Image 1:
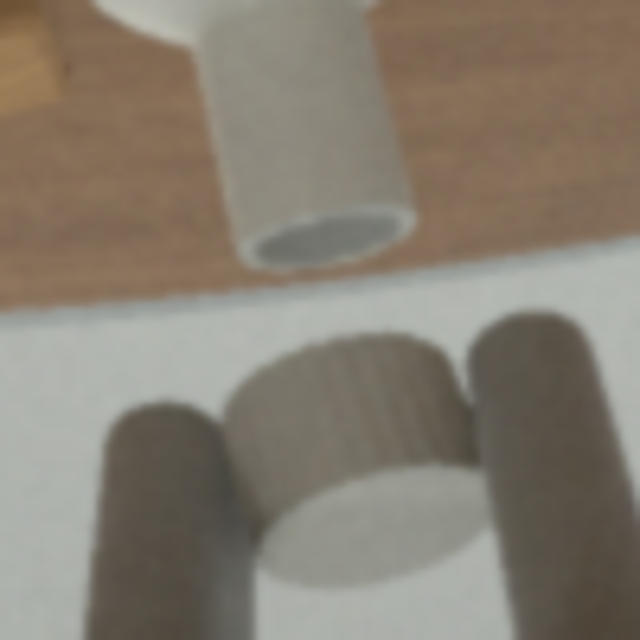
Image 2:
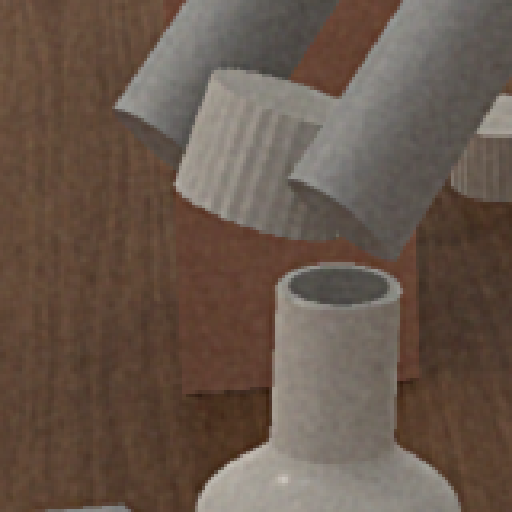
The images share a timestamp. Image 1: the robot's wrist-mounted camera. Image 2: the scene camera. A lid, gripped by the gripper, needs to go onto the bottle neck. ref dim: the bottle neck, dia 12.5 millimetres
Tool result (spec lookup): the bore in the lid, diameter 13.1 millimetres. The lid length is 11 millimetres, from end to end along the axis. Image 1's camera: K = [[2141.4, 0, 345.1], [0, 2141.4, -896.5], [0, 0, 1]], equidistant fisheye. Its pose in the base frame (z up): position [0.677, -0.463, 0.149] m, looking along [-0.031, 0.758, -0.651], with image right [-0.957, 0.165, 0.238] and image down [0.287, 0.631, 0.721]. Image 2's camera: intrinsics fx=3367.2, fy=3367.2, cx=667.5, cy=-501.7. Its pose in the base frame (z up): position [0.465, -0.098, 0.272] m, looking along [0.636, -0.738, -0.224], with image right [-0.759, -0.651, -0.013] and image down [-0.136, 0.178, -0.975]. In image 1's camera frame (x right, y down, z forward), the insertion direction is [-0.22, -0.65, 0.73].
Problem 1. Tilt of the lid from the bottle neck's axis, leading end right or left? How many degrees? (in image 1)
Left, 4°
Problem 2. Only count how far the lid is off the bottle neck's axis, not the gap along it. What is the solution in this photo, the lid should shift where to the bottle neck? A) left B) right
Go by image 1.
B
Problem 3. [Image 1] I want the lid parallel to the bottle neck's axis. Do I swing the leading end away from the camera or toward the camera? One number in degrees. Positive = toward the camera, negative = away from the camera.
17
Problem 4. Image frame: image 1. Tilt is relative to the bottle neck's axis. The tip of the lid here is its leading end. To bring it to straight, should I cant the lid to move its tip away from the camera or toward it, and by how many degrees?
Tip toward the camera, 17°
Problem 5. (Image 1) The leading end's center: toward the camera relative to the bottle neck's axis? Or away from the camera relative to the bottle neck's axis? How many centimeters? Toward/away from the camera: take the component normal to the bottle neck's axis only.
Away, 0.9 cm
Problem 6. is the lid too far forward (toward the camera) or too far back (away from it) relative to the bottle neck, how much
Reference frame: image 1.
too far back, 9 mm
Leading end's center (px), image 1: [337, 399]
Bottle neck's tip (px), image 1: [328, 240]
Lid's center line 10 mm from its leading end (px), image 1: [375, 513]
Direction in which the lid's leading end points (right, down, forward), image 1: [-0.26, -0.39, 0.88]
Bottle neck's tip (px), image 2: [339, 285]
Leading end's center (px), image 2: [256, 209]
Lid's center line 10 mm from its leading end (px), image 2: [289, 113]
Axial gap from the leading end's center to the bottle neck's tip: 0.9 cm
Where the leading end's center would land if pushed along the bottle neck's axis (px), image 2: [253, 298]
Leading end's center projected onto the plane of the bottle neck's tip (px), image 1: [309, 282]
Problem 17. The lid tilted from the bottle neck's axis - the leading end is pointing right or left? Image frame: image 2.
Left
